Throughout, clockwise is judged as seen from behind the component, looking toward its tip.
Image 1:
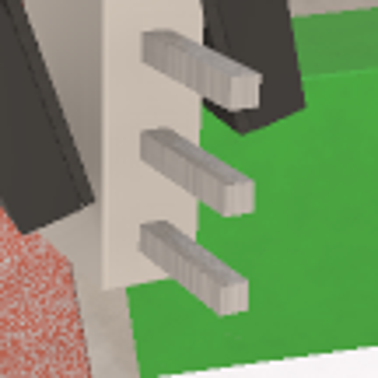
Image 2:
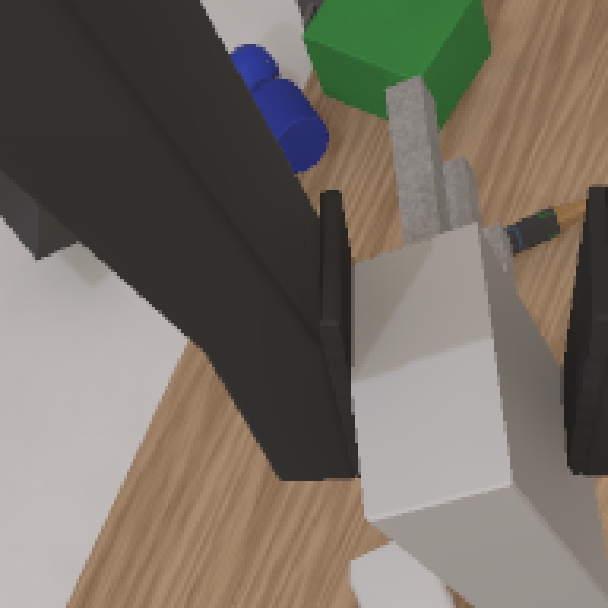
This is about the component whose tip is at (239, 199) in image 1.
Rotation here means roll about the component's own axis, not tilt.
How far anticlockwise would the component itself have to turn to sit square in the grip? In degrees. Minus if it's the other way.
-19

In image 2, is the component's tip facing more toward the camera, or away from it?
Away
